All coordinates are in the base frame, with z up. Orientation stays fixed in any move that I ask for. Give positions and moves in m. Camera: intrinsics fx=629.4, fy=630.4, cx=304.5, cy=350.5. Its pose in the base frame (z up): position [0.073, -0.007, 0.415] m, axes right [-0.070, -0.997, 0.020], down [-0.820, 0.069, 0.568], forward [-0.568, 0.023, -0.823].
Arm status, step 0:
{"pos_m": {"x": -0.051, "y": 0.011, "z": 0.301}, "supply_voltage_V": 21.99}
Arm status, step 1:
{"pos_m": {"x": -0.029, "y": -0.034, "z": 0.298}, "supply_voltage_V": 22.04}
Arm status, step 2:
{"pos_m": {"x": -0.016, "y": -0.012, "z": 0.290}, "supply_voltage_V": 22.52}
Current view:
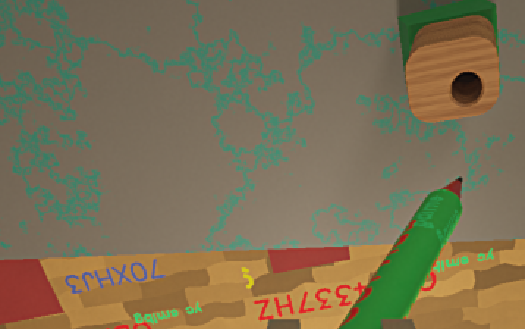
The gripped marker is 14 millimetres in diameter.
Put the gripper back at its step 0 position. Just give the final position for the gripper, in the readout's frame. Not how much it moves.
{"x": -0.051, "y": 0.011, "z": 0.301}
